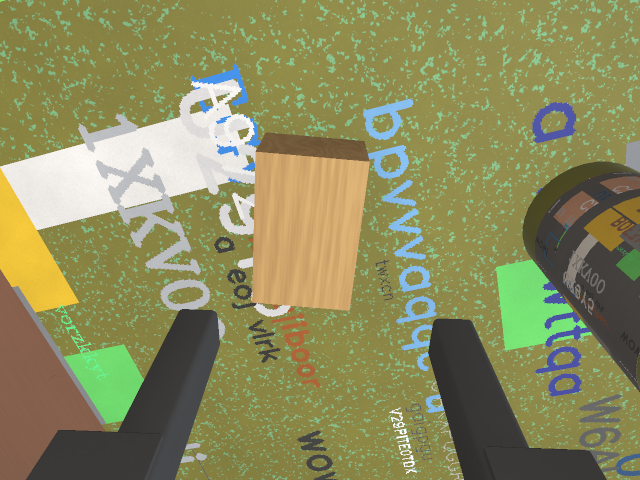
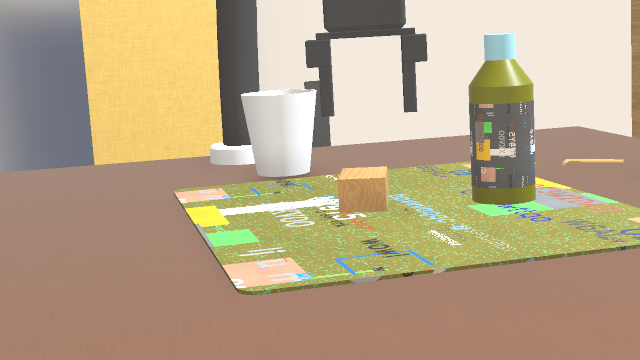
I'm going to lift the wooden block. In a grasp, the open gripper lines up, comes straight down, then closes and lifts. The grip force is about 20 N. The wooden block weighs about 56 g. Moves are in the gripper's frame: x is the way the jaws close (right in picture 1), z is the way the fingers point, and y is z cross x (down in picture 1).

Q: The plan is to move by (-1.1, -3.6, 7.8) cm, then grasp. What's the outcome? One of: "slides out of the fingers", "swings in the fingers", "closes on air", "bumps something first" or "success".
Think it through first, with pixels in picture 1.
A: Open fingertips: (227, 146) and (380, 151)
Their height above the table: 0.9 cm
Way in: clear.
The fingers overlap it by 2.2 cm from their tips.
Width at the pads: 4.3 cm
Once gripped, the pads press on it head-on.
Weight: about 56 g
Center of mass: (308, 222), 3.2 cm horizontally from the middle of where it's gripped
The pads can hold that.
Answer: success

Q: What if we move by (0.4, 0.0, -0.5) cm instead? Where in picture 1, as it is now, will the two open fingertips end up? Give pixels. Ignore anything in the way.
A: (229, 341) and (448, 349)

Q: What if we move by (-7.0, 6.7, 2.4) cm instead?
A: (75, 416) and (230, 422)
